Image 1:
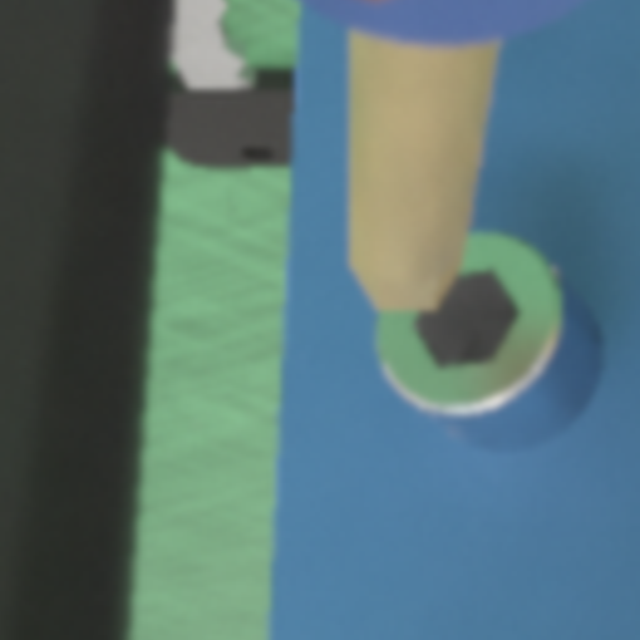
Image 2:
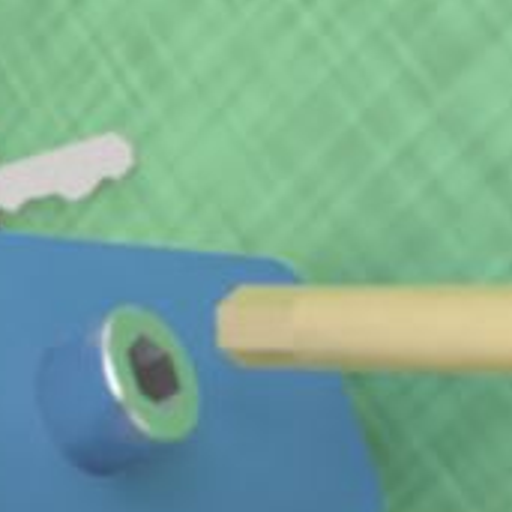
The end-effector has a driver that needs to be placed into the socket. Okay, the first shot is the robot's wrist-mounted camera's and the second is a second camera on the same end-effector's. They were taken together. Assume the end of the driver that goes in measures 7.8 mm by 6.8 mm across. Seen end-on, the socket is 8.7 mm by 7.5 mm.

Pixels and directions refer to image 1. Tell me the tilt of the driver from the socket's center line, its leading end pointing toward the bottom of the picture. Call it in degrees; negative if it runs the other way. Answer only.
-8

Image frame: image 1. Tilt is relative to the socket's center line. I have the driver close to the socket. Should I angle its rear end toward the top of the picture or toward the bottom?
Top

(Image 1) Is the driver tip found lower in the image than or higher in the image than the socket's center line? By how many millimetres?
Lower, 0.2 mm

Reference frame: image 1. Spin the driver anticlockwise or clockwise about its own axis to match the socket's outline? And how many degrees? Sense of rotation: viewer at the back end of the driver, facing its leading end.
0°

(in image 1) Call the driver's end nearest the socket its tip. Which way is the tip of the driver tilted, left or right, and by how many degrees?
Left, 23 degrees

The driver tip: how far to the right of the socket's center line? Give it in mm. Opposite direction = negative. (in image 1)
-0.2

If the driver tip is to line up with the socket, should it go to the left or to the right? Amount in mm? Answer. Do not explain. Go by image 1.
Right, 0.2 mm
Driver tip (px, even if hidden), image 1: (405, 266)
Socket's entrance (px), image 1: (465, 318)
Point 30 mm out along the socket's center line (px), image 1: (298, 158)
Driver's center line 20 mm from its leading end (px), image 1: (412, 184)
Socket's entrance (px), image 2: (154, 371)
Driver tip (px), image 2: (236, 326)
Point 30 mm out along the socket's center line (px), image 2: (392, 249)
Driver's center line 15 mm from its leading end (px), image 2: (358, 328)
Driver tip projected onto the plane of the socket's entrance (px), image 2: (153, 370)
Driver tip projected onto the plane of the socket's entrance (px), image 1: (463, 320)

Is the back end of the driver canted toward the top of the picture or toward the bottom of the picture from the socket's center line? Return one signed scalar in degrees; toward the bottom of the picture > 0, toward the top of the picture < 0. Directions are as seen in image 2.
20

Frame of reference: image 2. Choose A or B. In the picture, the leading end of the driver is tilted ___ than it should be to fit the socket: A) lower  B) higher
B
